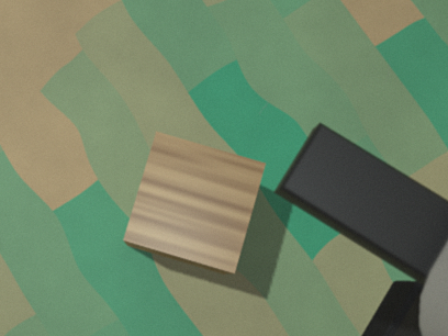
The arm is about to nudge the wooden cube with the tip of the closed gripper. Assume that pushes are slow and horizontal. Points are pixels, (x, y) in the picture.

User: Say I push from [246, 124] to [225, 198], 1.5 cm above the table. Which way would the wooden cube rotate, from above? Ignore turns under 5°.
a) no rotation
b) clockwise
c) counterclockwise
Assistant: b
